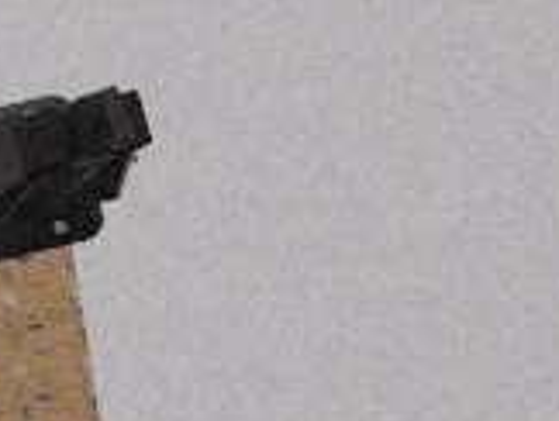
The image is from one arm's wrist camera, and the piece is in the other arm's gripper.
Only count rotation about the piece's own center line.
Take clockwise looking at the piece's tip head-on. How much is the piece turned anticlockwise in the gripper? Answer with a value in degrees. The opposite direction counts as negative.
5
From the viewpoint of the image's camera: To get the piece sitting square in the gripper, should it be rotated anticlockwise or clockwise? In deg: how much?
5 degrees clockwise
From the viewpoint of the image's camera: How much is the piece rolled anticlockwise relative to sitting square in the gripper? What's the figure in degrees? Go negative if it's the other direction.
5
